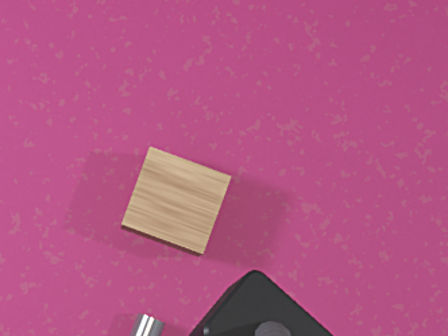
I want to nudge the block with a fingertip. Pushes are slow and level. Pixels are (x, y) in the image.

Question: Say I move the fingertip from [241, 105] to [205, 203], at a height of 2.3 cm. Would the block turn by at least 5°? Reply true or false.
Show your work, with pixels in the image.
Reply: In the image, it goes mostly down.
The center of mass is at [174, 203].
The push's line passes right of the center of mass.
Pushing down, right of the center of mass, turns it clockwise.
Answer: true
